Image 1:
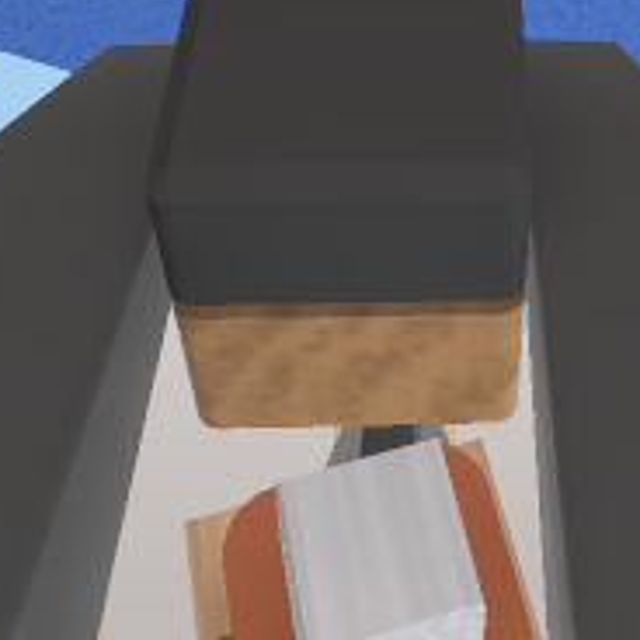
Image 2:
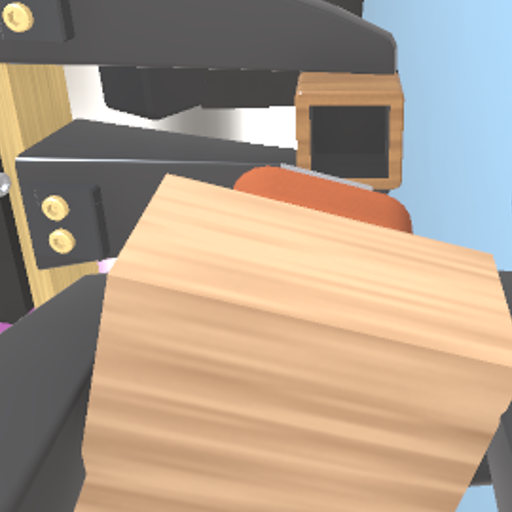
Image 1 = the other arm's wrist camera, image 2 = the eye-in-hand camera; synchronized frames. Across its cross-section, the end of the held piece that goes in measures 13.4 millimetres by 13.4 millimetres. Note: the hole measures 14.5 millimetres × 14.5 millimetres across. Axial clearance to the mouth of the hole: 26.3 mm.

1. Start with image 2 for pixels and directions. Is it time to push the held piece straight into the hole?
No. Roll the held piece 15.4° counterclockwise, as seen from its rear end. Move the held piece 5.2 mm right. Then guide it straight in.

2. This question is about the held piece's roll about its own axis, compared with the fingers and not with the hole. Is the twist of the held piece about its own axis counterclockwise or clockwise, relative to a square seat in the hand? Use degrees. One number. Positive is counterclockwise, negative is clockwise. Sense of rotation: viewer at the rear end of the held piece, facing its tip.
-15.3
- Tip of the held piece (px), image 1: x=376, y=540
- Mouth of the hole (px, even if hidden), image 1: x=366, y=282
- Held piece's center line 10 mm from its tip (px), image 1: x=377, y=599
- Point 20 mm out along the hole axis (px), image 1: x=376, y=430
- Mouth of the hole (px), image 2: x=349, y=142
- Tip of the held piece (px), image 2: x=316, y=211
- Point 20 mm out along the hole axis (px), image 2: x=350, y=192
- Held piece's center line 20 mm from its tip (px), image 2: x=304, y=295
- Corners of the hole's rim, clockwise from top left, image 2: x=309, y=105, x=390, y=105, x=388, y=178, x=311, y=178
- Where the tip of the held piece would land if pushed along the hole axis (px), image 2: x=321, y=142
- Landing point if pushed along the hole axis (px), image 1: x=363, y=356
